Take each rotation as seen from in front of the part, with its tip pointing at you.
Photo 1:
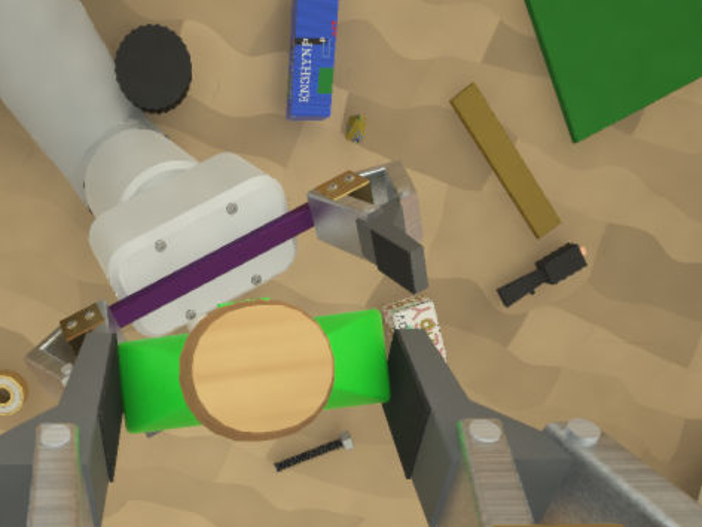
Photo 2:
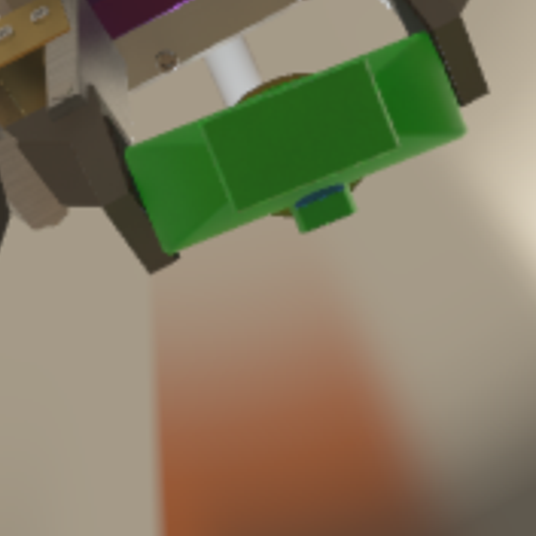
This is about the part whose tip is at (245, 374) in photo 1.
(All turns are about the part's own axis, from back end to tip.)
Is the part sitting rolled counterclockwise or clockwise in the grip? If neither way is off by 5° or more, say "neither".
clockwise
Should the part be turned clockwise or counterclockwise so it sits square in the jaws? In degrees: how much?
counterclockwise, 6.5°
